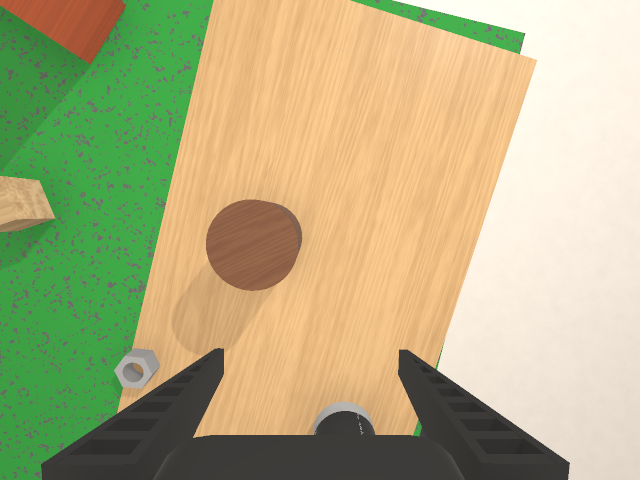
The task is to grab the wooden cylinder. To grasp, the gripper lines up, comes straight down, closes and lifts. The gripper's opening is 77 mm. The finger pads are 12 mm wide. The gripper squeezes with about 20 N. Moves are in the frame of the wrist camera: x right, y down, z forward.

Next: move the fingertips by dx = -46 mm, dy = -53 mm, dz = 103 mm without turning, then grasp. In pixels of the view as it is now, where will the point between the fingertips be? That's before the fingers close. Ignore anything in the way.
[257, 240]

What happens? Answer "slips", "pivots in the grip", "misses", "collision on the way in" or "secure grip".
secure grip

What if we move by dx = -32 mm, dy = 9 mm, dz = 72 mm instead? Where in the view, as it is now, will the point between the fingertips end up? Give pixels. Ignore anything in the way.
[267, 331]

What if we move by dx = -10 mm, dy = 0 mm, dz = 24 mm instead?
[293, 342]

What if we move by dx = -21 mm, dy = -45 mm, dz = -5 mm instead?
[262, 260]

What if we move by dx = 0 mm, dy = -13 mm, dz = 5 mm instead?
[312, 328]

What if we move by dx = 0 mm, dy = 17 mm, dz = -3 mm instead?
[311, 402]

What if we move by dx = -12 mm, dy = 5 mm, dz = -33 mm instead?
[272, 415]

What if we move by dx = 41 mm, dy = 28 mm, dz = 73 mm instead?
[373, 358]
